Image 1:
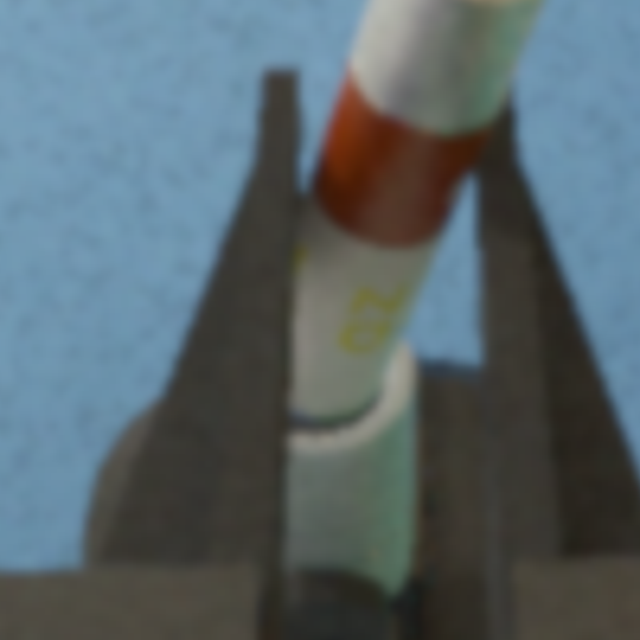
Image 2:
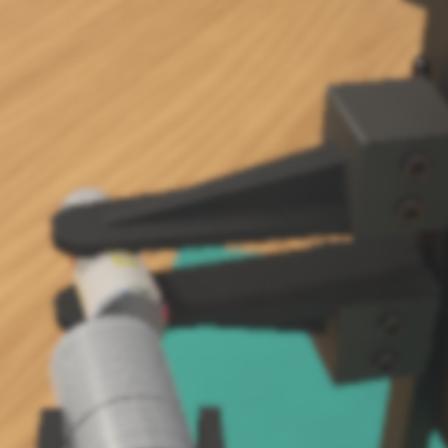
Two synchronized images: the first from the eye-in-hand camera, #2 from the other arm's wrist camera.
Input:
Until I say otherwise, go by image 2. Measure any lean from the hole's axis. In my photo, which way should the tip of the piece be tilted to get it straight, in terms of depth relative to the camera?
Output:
Away from the camera

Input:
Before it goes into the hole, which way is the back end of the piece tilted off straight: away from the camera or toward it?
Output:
The back end is tilted 14.7° away from the camera.

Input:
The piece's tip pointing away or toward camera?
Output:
toward

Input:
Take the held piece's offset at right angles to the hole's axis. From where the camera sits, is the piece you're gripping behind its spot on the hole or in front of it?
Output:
Behind

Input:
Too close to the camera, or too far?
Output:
Too far.

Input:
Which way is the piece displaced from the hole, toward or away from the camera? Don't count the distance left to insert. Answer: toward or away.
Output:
away

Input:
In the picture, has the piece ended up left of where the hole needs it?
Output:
No

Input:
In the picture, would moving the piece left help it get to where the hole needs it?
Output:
Yes

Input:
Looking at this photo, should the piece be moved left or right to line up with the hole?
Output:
It should be moved left.
